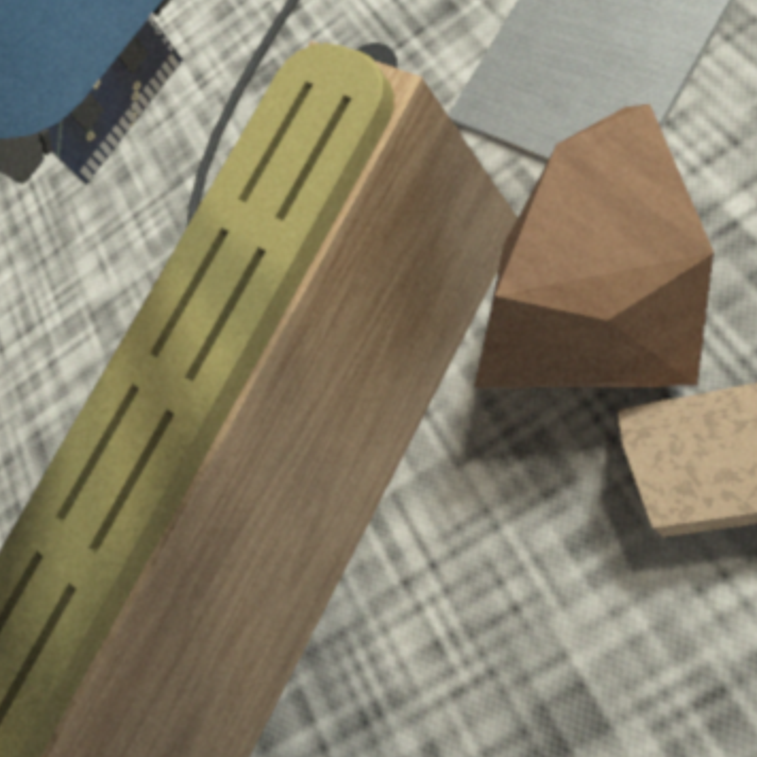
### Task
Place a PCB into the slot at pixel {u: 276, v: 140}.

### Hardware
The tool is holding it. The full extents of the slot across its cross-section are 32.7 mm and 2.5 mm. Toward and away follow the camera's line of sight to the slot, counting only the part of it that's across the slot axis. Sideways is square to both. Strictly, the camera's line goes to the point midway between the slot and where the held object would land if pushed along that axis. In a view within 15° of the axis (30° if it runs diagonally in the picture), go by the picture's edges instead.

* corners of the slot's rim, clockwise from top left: [305, 80], [313, 83], [245, 203], [237, 199]
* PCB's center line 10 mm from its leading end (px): [109, 92]
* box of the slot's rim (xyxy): [237, 80, 313, 203]
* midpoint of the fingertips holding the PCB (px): [82, 65]
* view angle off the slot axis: 36°
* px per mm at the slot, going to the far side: 3.5
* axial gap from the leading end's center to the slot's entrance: 46.5 mm
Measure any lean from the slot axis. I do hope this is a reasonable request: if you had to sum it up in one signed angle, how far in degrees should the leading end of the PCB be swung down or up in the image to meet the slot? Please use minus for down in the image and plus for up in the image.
+8°
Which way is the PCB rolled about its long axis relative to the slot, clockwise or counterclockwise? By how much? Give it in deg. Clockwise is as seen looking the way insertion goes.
2° clockwise
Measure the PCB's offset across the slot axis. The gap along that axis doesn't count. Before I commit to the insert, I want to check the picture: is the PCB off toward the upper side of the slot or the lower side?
It's off toward the lower side in the picture.
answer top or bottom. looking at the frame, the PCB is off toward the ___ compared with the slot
bottom
